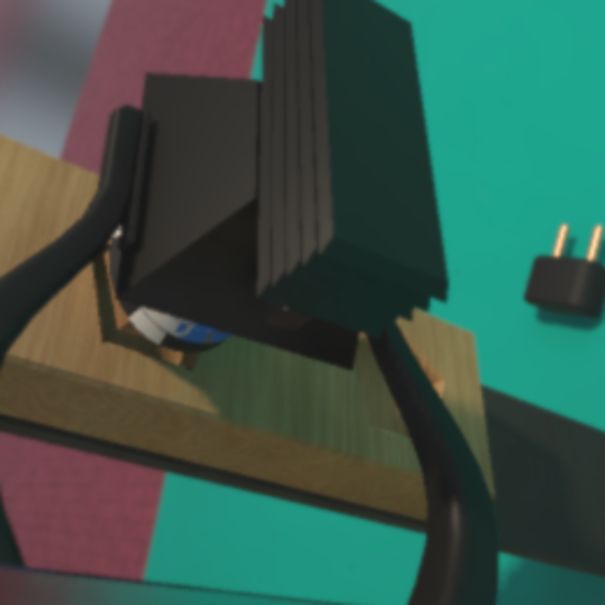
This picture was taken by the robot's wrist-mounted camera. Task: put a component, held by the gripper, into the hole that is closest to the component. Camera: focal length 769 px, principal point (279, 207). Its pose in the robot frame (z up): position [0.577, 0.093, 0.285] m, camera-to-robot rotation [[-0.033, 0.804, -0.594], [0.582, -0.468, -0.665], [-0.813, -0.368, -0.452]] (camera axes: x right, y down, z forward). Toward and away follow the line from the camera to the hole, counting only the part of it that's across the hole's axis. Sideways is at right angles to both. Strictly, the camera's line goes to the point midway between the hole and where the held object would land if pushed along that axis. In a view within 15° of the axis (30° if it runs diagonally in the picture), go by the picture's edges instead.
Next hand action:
Twist the component 2 degrees clockwise, as seen from its tail end. Then guide it straight in.
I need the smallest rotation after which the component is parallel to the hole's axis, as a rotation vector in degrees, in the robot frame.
[0, 0, 0]
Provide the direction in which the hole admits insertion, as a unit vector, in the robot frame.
[0.00, -1.00, 0.00]
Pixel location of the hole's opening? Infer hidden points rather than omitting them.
(157, 296)
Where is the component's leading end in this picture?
(157, 293)
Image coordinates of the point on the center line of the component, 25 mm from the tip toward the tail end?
(219, 242)
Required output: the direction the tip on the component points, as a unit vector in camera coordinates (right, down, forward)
[-0.58, 0.47, 0.67]
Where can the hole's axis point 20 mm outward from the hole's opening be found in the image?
(205, 257)
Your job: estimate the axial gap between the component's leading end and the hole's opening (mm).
1.3
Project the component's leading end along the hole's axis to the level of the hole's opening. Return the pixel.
(154, 295)
